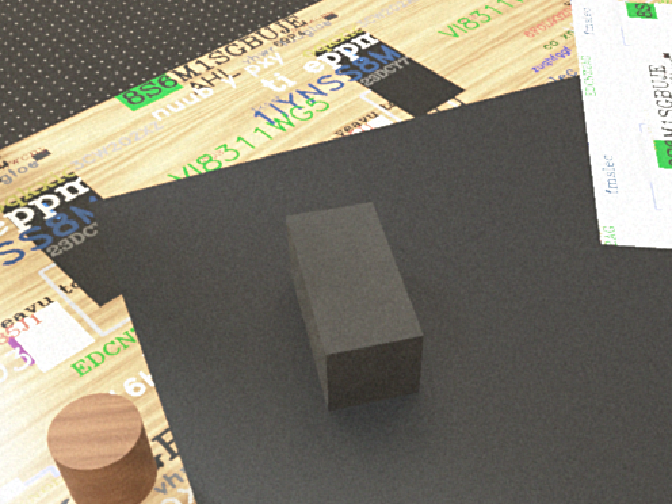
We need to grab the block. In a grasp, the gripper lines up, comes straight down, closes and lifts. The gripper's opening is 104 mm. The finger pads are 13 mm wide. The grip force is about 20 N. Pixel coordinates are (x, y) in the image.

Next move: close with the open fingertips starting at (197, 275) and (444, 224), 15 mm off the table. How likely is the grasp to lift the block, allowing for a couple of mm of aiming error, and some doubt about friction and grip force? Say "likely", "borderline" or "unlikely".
likely
